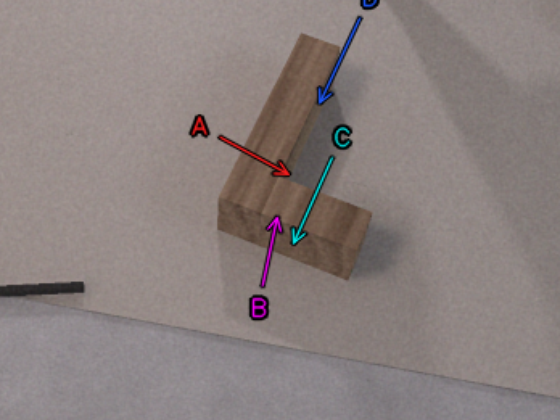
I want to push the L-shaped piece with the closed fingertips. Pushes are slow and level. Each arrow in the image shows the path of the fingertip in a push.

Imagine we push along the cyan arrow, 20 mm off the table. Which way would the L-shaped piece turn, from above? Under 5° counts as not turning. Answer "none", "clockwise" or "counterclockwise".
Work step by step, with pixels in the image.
The push goes from (332, 157) to (293, 242).
In the image, it goes mostly down.
The center of mass is at (289, 163).
The push's line passes right of the center of mass.
Pushing down, right of the center of mass, turns it clockwise.
Answer: clockwise
